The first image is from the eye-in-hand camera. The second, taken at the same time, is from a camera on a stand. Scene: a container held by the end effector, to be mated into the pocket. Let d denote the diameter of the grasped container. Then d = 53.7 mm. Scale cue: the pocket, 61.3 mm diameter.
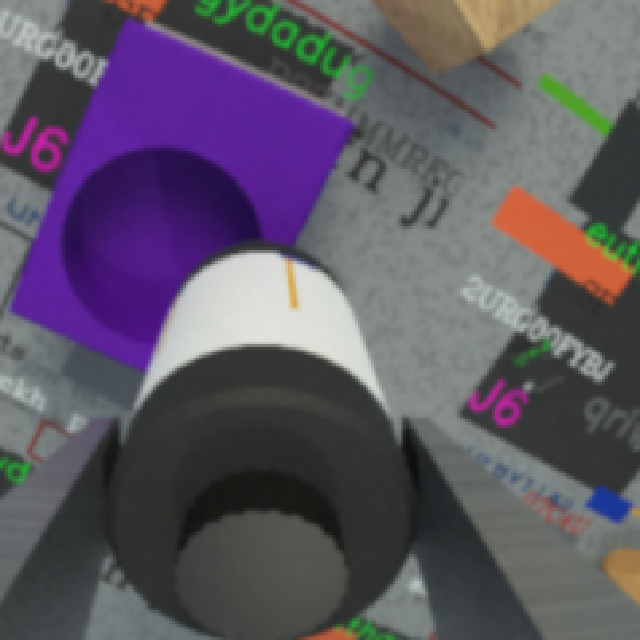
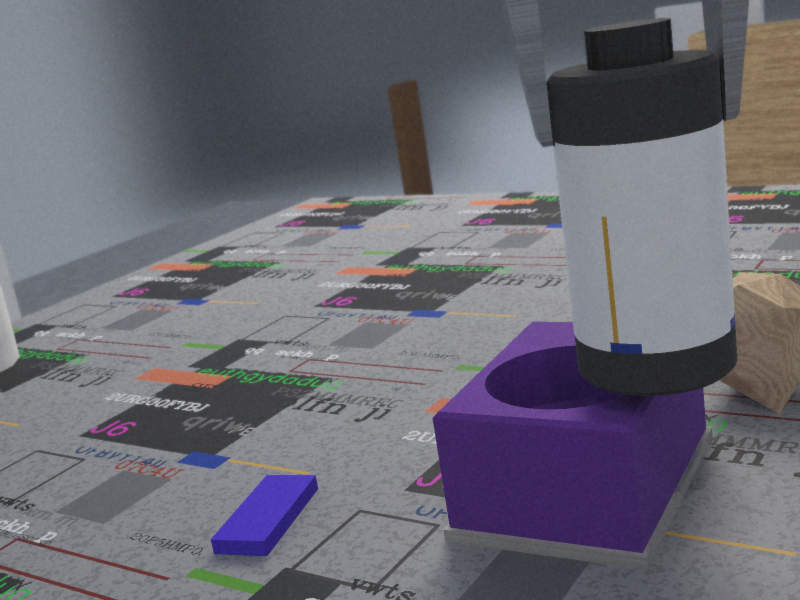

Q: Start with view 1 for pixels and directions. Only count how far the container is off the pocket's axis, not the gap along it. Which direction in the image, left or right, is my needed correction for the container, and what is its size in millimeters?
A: Left, 34.2 mm

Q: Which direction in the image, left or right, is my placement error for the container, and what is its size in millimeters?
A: Right, 34.2 mm

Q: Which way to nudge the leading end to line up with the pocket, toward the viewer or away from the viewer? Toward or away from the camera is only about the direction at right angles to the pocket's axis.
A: Toward

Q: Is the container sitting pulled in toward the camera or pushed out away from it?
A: Pushed out away from the camera, 14.6 mm.

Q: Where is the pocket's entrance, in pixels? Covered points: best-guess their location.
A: (160, 249)

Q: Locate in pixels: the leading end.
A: (260, 328)

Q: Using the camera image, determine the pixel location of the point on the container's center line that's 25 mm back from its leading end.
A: (260, 360)

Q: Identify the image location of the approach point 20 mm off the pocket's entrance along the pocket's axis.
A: (150, 266)

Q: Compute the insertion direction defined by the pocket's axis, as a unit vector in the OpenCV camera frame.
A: [0.00, -0.32, 0.95]

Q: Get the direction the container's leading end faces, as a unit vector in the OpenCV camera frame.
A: [0.00, -0.32, 0.95]

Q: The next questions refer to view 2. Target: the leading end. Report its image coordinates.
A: (656, 366)

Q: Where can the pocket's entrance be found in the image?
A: (566, 375)

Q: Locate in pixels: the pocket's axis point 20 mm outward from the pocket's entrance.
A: (560, 325)

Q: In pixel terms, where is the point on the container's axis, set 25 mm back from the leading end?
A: (650, 299)

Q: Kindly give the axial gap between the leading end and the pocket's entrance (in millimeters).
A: 7.9

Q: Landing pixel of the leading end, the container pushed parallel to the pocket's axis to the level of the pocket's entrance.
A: (658, 387)

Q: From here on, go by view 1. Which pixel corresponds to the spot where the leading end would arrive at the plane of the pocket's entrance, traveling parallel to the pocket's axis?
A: (260, 319)
